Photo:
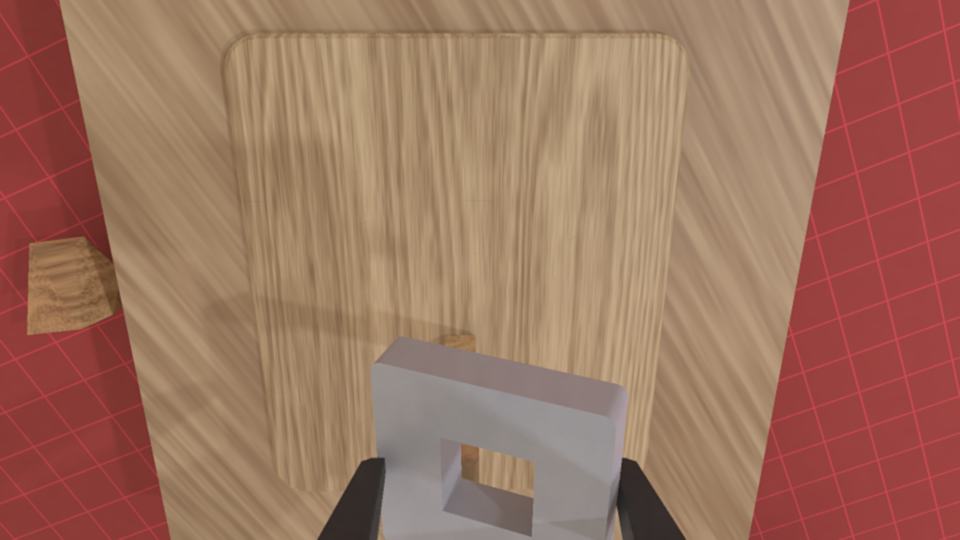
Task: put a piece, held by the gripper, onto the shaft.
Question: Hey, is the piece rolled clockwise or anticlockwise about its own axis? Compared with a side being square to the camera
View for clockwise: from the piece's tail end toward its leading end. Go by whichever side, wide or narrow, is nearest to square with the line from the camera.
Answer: anticlockwise

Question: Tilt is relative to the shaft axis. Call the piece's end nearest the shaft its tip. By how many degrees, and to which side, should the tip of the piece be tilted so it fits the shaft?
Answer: 22.5° to the left

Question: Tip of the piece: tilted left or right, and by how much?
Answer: Right by 22.5°

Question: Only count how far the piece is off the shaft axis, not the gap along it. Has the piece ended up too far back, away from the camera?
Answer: No

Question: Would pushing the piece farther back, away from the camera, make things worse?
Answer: No

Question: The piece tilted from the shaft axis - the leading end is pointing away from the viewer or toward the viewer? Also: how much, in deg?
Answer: 2.6° toward

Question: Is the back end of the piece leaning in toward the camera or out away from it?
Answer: away

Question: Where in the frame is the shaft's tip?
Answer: (460, 477)

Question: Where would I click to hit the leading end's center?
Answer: (504, 454)

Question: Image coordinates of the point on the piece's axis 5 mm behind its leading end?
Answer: (494, 472)

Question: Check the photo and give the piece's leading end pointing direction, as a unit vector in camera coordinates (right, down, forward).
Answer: [0.36, -0.44, 0.82]

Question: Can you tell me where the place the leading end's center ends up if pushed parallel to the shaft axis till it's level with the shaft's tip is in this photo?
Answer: (501, 416)
